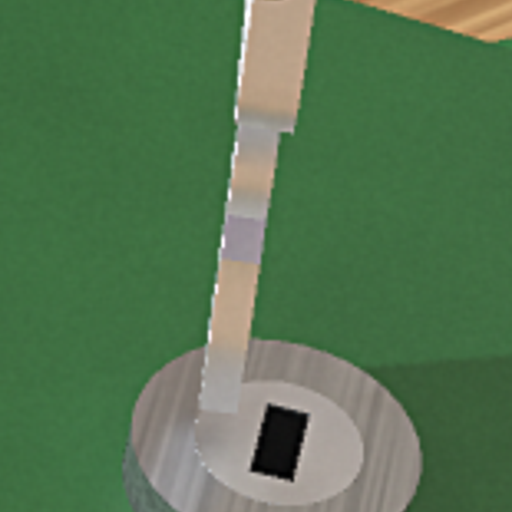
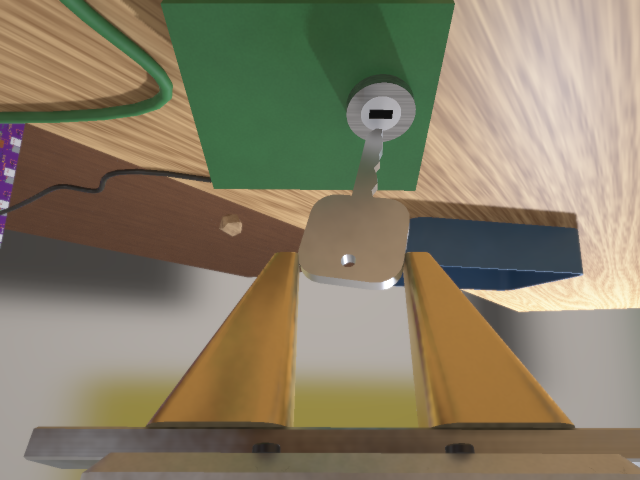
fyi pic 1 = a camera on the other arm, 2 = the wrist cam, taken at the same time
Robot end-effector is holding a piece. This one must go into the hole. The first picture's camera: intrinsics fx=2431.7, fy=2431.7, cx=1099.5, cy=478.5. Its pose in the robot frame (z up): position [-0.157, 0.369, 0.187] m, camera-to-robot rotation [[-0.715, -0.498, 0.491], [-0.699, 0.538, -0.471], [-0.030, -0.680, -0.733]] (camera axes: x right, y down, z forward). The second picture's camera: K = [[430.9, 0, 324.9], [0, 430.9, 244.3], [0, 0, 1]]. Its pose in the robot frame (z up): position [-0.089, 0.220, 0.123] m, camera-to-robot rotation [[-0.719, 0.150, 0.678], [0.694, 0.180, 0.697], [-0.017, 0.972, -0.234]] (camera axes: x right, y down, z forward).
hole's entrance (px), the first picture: (280, 442)
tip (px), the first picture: (218, 404)
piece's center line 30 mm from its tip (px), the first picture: (267, 67)
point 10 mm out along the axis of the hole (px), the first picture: (303, 358)
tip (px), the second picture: (379, 132)
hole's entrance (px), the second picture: (380, 114)
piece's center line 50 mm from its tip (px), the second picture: (350, 257)
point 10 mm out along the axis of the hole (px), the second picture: (382, 133)
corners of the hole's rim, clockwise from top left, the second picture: (369, 109), (393, 109), (392, 118), (368, 118)
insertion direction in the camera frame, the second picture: [0.02, -0.78, 0.63]
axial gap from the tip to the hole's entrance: 2 mm
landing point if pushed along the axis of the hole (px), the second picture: (378, 127)
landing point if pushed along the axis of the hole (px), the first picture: (213, 424)
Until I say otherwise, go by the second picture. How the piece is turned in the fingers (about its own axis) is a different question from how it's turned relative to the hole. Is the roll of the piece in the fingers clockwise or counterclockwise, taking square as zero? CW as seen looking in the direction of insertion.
counterclockwise
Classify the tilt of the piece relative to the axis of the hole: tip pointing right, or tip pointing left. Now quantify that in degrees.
right, 12°
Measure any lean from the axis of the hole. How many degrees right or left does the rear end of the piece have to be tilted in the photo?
12° right.
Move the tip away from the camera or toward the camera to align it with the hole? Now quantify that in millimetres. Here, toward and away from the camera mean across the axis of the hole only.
toward, 5 mm
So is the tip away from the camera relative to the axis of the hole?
yes
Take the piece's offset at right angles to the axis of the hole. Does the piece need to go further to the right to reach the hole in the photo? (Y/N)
Y
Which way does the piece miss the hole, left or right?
left
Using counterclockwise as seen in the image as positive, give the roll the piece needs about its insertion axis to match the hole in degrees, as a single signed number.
-6
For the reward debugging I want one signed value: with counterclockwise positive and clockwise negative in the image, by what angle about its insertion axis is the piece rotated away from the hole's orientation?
6°
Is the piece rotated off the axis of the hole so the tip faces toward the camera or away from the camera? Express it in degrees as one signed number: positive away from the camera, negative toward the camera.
-3
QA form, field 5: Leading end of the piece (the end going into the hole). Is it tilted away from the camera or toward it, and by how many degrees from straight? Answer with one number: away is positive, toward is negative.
-3°
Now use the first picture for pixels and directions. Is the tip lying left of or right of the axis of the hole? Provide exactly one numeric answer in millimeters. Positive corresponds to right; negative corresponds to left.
-5
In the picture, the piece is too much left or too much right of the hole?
Too much left
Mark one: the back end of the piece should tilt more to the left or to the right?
right
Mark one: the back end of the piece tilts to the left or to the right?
left
